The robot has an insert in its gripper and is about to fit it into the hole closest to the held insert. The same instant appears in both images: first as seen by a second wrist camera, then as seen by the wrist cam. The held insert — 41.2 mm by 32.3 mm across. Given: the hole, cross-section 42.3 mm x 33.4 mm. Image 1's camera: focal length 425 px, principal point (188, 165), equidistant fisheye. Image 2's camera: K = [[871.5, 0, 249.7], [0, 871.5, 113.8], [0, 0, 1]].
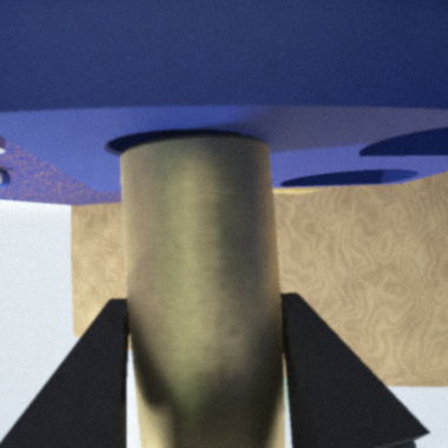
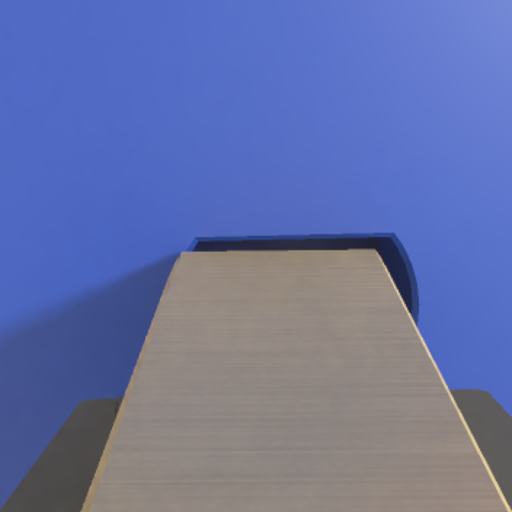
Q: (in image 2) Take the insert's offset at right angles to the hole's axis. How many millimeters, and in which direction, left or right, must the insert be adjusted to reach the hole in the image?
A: 3.1 mm, right
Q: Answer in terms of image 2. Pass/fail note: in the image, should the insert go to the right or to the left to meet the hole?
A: To the right
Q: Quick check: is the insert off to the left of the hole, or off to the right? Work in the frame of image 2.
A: It's off to the left.
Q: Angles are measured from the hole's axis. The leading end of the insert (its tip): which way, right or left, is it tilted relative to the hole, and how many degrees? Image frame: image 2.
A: Right, 2°
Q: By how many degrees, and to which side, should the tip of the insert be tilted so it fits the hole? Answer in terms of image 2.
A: 2° to the left
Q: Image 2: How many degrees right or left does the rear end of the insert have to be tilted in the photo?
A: 2° right.
